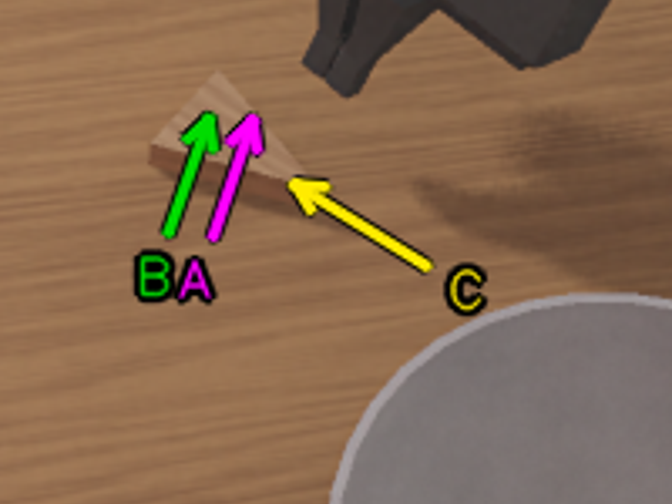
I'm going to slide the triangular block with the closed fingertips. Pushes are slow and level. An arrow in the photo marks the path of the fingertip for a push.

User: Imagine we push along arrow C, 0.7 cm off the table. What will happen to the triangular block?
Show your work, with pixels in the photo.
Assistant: The push goes from (426, 266) to (295, 184).
In the photo, it goes mostly left.
The center of mass is at (227, 144).
The push's line passes through the center of mass.
Pushing left, through the center of mass, slides it with almost no turn.
Answer: It slides along with almost no turn.
